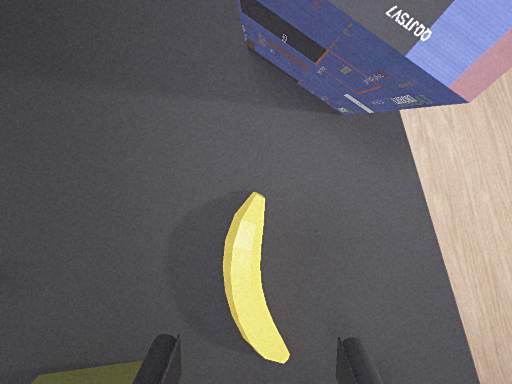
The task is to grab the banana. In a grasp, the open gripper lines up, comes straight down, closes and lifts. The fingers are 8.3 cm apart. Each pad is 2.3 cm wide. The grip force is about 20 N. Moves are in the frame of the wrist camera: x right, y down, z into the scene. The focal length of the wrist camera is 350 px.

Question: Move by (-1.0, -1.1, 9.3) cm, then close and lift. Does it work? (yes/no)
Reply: yes
